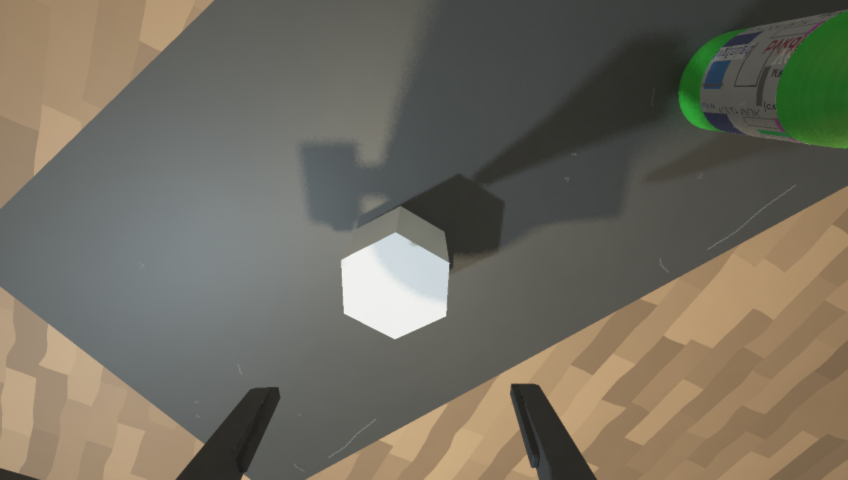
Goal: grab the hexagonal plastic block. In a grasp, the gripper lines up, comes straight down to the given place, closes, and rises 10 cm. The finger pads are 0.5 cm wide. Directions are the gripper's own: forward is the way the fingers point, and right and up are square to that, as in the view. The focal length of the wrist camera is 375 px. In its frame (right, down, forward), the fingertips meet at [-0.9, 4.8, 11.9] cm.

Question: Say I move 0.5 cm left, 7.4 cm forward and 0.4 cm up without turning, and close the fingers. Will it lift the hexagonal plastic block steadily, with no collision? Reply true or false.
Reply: true

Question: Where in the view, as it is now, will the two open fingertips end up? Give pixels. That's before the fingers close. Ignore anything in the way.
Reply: [322, 273] and [469, 271]

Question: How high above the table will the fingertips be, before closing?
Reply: 2.7 cm

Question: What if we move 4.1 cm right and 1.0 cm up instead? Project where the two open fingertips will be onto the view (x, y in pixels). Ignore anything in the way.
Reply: [406, 363] and [644, 360]

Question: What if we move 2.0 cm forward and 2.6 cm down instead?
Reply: [308, 404] and [494, 401]

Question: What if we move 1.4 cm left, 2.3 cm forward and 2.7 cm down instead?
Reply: [276, 401] and [458, 399]

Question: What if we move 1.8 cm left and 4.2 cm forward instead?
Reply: [272, 317] and [445, 315]
